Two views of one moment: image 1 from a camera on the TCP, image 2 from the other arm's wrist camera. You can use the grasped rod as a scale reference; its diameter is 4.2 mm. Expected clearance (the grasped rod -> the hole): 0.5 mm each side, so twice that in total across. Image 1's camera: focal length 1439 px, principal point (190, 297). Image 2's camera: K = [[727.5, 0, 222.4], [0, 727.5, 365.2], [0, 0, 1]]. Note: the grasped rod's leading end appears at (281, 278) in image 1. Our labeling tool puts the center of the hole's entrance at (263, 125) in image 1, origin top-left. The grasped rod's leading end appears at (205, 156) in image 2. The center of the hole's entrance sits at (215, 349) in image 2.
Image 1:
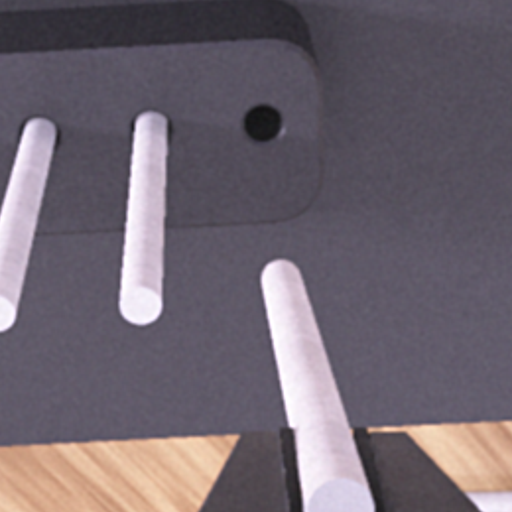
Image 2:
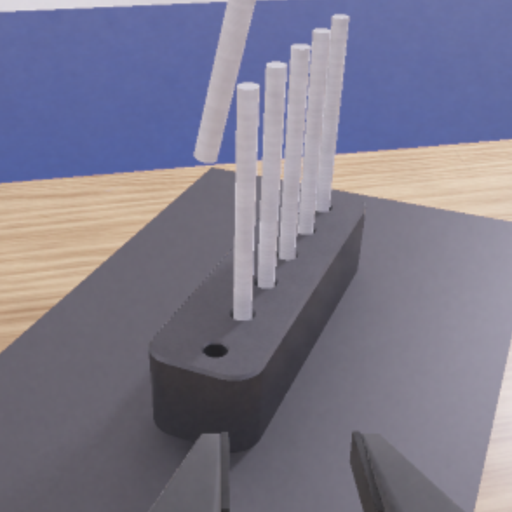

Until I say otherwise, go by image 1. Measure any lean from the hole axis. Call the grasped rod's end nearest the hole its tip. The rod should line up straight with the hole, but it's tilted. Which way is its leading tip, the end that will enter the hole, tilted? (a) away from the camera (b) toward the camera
a
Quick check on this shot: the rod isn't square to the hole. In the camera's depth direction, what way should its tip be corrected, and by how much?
Toward the camera, 13.9°
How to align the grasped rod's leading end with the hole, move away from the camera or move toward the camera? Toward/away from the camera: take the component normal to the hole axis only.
Toward
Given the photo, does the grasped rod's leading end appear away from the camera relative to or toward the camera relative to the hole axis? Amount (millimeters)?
2.0 mm away
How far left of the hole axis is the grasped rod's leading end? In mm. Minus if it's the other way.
0.4
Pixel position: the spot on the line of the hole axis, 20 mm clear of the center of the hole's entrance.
(271, 181)
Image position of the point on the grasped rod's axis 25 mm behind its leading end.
(296, 336)
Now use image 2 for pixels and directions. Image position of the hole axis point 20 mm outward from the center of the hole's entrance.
(215, 269)
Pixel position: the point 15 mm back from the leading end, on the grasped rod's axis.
(223, 77)
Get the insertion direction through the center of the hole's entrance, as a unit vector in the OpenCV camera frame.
[0.00, 0.79, 0.62]
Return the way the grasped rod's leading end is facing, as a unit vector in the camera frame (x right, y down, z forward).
[-0.22, 0.70, 0.68]
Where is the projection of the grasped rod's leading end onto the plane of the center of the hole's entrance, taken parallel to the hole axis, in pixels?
(207, 346)
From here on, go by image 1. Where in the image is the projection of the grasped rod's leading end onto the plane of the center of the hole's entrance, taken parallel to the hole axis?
(262, 139)
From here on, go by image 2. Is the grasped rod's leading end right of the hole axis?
No
